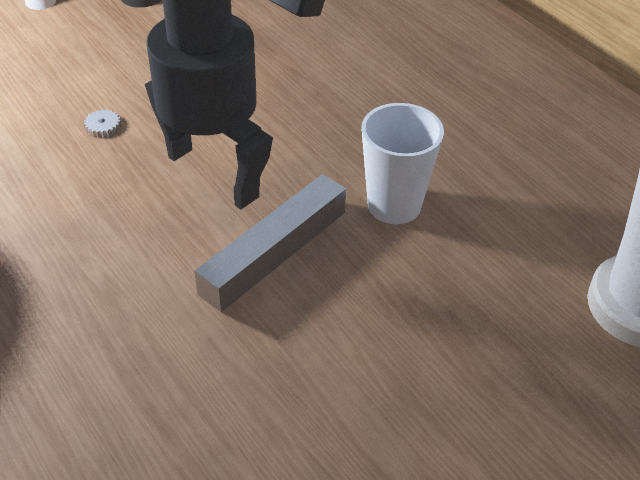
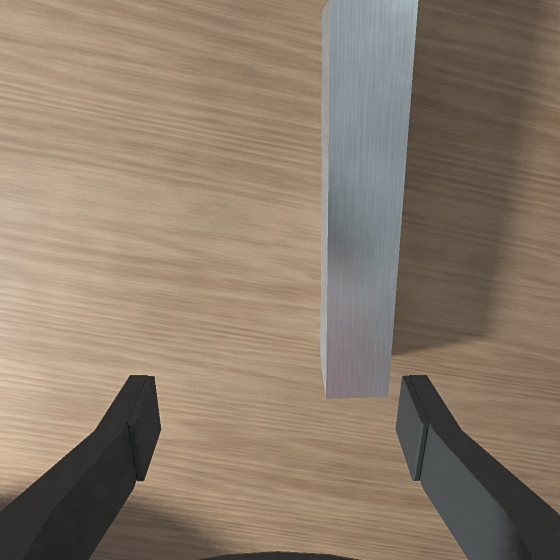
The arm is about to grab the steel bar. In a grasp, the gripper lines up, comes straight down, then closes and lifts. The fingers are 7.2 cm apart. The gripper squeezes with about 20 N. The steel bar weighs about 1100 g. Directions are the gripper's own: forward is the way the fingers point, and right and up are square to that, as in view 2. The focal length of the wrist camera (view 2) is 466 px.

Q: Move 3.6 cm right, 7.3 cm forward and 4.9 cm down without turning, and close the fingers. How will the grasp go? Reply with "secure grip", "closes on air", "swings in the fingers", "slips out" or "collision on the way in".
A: swings in the fingers

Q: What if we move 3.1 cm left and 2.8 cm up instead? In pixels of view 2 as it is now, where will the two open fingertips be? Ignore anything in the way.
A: (36, 321) and (297, 321)

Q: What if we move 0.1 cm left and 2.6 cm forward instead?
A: (173, 355) and (378, 355)

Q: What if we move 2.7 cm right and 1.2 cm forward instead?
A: (251, 379) and (474, 379)
